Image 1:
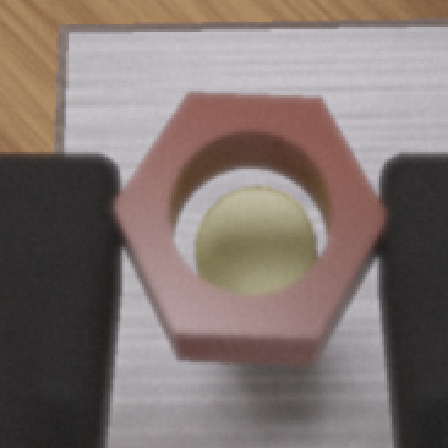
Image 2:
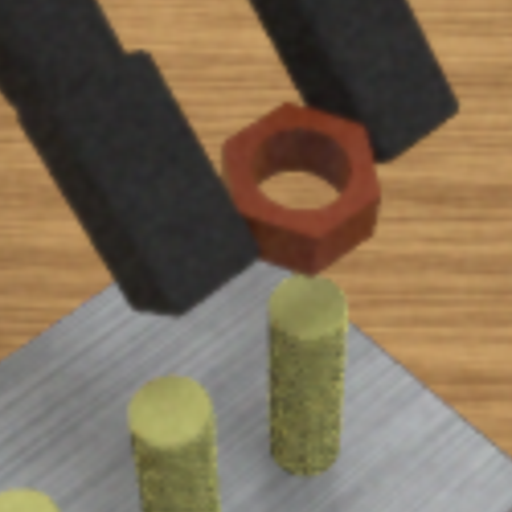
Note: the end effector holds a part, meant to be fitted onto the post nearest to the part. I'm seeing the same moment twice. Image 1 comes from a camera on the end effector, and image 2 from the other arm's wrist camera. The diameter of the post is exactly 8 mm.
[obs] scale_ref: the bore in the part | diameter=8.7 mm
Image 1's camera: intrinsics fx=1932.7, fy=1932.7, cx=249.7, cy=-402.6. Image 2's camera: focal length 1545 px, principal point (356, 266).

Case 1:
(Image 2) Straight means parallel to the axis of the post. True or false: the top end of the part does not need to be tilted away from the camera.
False

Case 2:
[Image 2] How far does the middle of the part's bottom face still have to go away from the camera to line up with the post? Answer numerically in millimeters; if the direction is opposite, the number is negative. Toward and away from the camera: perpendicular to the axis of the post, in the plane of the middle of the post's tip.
-1

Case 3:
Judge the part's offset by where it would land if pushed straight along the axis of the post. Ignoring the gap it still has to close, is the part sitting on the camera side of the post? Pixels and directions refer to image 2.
No

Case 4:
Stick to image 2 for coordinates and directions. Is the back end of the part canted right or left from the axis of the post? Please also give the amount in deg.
3 degrees right

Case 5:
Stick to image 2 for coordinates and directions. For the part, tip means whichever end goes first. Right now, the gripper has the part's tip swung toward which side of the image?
Left

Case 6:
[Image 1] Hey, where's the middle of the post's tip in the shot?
(255, 248)

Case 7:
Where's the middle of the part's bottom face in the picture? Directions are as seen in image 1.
(250, 245)

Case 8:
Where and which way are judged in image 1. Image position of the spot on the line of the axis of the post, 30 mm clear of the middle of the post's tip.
(241, 151)

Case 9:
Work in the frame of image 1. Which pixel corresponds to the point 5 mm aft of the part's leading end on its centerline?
(250, 220)

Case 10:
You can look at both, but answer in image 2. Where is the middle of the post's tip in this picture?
(308, 304)

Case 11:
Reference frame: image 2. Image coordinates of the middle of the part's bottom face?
(296, 211)

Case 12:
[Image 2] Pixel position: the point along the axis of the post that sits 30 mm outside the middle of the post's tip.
(312, 87)

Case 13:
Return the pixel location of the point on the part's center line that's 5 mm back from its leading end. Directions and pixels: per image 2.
(300, 179)

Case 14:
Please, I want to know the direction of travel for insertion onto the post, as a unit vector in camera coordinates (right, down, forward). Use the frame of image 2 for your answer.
[-0.04, 0.61, 0.79]

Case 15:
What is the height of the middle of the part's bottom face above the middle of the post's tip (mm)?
13

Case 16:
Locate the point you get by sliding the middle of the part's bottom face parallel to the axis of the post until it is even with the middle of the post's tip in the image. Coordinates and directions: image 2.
(295, 293)

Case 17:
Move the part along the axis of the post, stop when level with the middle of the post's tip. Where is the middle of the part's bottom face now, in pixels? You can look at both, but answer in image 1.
(255, 277)
